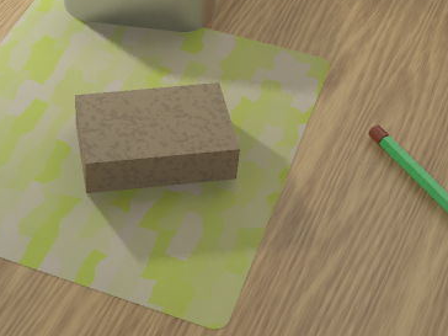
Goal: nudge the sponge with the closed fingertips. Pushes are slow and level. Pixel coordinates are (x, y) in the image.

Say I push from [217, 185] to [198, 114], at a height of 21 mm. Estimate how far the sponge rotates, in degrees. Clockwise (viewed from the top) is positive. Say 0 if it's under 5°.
-38
